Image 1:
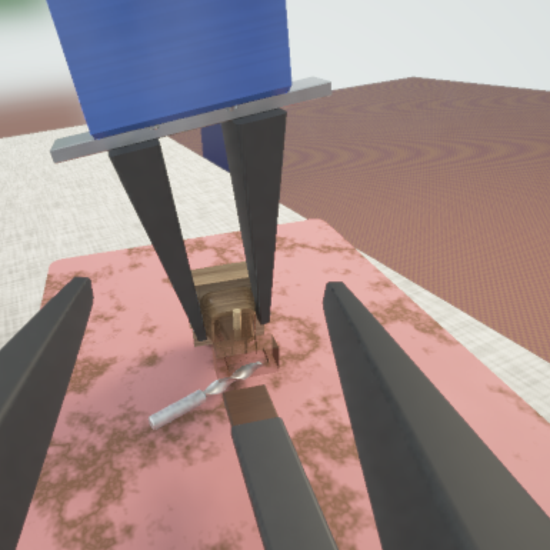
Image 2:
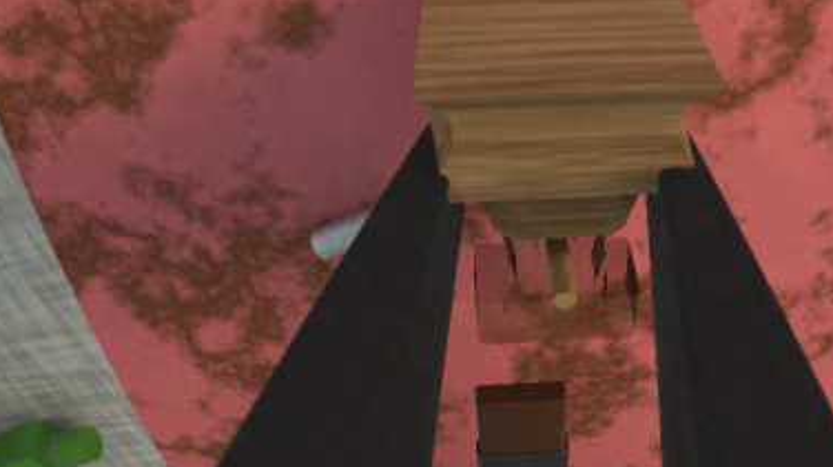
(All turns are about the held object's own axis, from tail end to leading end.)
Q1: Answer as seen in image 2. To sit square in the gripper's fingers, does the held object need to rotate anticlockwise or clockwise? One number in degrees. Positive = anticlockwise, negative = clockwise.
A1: -6

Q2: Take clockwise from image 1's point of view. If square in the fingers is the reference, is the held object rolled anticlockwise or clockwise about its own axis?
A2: Clockwise

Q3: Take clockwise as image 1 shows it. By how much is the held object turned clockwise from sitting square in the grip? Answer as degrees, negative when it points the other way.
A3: +6

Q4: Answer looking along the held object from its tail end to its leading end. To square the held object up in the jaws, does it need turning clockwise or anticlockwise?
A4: Clockwise
